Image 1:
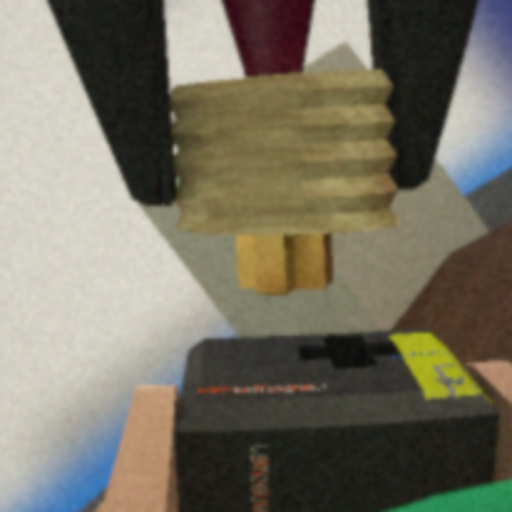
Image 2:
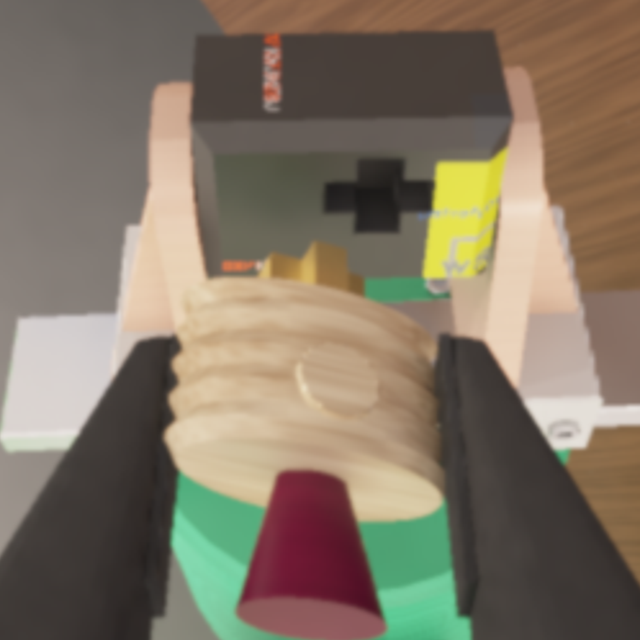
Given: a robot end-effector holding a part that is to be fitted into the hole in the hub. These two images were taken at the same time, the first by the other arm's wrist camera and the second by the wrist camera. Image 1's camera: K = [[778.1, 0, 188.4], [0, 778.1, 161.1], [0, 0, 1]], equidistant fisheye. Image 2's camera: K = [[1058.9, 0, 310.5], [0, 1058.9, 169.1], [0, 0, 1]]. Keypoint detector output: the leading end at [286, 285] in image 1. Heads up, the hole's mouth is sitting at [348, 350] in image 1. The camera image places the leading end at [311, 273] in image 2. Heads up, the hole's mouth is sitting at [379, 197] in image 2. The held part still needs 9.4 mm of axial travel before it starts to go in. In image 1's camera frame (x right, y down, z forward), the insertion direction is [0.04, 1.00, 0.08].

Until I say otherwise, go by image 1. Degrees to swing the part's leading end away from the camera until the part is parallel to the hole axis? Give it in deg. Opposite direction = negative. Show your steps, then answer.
If it were straight, the part would be seen about 76° from end-on
It's seen about 78° from end-on
Its tail end leans 78 - 76 = 2° further from the camera, so its leading end points nearer to the camera
Answer: 2
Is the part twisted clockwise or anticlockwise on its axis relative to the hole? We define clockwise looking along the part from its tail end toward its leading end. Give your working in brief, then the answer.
Across its leading end, its midline runs from [246, 284] to [327, 286]
Matched to the hole, that would run from [243, 288] to [328, 282]
So it's rolled about 22° clockwise
Answer: Clockwise
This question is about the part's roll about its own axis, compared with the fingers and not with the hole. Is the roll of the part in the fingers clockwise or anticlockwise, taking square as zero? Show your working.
Across its leading end, its midline runs from [246, 284] to [327, 286]
Square in the fingers, that would run from [243, 288] to [328, 282]
So it's rolled about 22° clockwise
Answer: Clockwise
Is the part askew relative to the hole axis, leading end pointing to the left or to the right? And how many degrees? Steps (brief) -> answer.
Leading end at [286, 285]
30 mm back along its center line: [271, 37]
If it were straight, that would be at [278, 36]
The difference has a component of 7.5 px to the left
At about 8.37 px/mm, that's 7.5 / 8.37 = 0.9 mm
Its tail end leans asin(0.9 / 30) = 2° that way, so its leading end points to the right
Answer: Right, 2°
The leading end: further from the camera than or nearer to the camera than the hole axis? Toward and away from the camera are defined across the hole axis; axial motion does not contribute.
Nearer
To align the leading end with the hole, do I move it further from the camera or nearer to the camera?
Further
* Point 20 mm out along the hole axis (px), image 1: [348, 195]
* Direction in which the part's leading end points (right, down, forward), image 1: [0.07, 1.00, 0.05]
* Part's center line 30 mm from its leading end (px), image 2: [311, 530]
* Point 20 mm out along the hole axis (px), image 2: [393, 343]
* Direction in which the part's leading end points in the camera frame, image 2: [0.00, -0.70, 0.72]
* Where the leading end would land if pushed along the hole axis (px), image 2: [309, 209]
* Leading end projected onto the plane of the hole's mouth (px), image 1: [287, 358]
